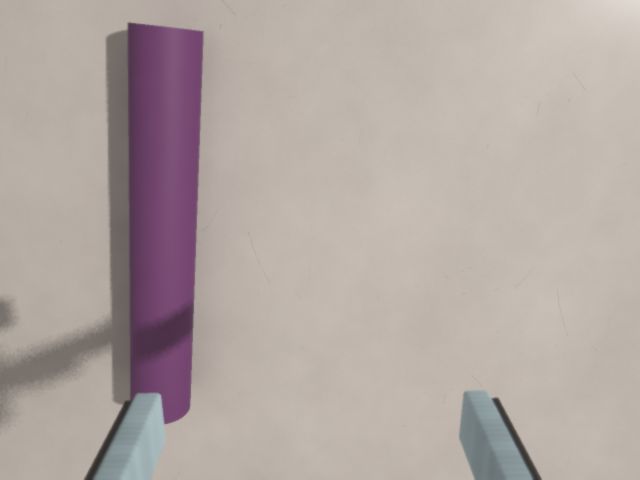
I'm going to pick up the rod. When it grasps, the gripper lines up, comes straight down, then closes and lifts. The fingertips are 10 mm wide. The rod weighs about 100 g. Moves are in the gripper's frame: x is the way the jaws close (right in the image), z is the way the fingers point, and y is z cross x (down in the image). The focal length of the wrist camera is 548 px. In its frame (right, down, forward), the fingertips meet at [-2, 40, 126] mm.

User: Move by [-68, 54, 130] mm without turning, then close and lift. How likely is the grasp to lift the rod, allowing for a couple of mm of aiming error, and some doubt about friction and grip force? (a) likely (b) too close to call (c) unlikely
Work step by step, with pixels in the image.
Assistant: Open fingertips: [102, 340] and [243, 339]
Their height above the table: 9 mm
Way in: clear.
The fingers overlap it by 19 mm from their tips.
Width at the pads: 28 mm
Once gripped, the pads press on it about 5° from head-on.
Weight: about 100 g
Center of mass: [163, 239], 54 mm horizontally from the middle of where it's gripped
The pads can hold that.
Answer: a
